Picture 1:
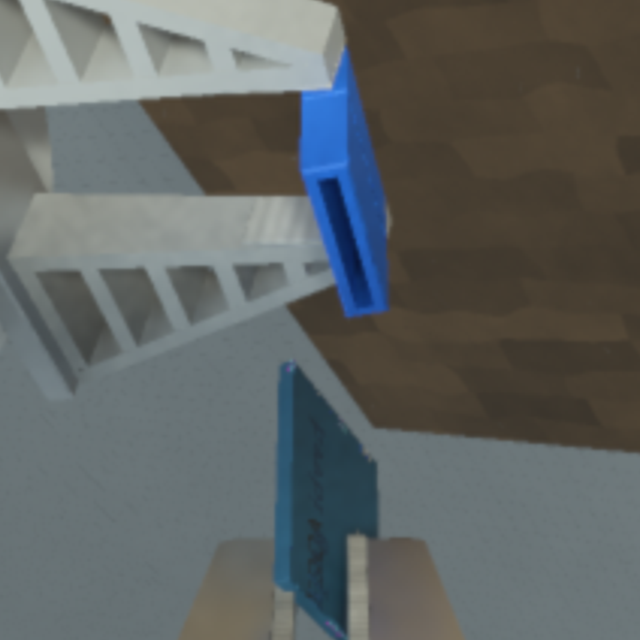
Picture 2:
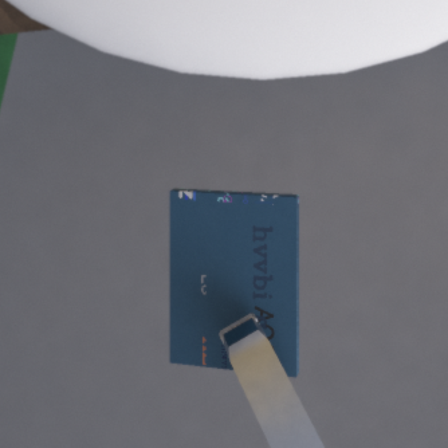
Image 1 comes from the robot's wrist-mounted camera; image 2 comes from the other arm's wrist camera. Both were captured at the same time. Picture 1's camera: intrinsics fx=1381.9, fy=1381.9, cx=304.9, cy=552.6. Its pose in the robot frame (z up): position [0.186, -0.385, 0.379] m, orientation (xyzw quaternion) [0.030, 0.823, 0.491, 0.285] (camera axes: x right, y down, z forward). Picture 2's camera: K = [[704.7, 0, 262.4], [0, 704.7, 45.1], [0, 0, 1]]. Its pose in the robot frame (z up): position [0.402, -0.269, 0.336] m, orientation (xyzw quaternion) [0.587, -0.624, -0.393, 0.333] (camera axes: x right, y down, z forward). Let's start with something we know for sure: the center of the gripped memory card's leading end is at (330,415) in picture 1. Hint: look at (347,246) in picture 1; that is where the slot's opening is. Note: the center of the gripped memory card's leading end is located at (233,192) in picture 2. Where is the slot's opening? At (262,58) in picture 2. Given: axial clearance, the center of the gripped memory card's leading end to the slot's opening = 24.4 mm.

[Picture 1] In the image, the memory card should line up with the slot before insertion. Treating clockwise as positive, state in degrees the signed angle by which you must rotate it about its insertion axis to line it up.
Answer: +14.4°

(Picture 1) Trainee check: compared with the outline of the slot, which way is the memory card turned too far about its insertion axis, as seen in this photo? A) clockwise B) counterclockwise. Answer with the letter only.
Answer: B

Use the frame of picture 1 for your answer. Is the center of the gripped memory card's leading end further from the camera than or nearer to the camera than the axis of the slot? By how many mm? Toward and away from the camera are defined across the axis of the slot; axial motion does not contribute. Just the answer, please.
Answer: further, 6.0 mm

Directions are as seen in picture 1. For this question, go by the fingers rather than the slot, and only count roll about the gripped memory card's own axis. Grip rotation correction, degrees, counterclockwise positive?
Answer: -26.4°

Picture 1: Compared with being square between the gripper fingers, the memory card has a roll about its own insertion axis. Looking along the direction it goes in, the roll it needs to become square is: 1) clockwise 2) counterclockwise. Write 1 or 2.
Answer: 1

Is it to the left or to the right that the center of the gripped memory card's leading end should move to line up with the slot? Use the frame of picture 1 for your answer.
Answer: right

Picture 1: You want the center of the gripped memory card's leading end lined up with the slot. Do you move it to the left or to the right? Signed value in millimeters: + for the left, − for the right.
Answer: -2.4
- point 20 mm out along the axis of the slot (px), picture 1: (348,358)
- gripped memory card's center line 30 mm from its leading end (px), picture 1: (330,614)
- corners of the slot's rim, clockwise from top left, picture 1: (316,180), (337,176), (374,306), (355,309)
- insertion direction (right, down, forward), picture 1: [0.01, -0.84, 0.54]
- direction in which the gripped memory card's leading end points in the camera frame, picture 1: [0.01, -0.84, 0.54]
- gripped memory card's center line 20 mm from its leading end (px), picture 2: (233,302)
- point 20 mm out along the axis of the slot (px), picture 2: (262,164)
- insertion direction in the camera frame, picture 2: [0.00, -1.00, 0.01]
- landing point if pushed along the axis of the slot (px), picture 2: (233,58)
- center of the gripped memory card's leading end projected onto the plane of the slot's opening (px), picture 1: (330,278)
